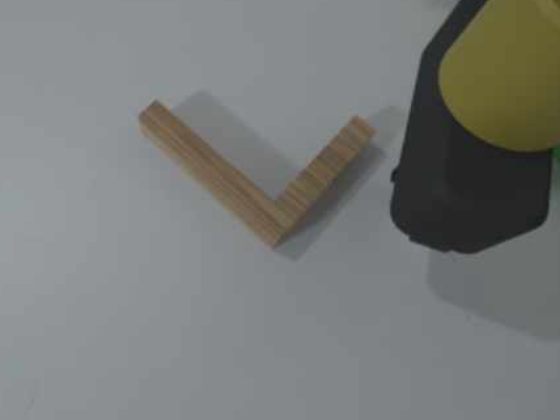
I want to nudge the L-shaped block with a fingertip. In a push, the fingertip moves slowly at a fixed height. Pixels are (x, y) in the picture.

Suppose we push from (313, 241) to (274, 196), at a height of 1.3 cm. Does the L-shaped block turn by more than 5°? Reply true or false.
false
